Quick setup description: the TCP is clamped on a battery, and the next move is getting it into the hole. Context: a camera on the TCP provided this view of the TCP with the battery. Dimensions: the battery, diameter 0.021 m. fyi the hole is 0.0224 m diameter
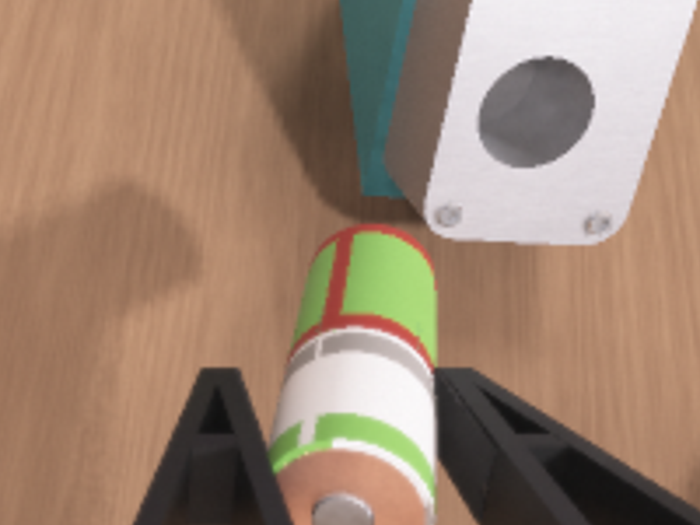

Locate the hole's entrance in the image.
[535, 113]
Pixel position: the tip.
[370, 280]
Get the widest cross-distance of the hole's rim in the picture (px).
126
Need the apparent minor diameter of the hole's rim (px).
101
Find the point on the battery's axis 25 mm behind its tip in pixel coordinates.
[362, 346]
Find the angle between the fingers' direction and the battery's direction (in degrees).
17
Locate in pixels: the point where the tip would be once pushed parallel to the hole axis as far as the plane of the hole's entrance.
[319, 195]
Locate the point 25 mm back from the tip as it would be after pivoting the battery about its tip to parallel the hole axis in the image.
[412, 349]
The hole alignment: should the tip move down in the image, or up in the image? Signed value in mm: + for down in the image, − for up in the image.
-17
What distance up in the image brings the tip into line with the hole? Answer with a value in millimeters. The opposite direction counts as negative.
17
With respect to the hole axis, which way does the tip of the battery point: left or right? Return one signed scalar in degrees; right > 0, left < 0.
17
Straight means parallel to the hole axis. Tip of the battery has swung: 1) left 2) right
2
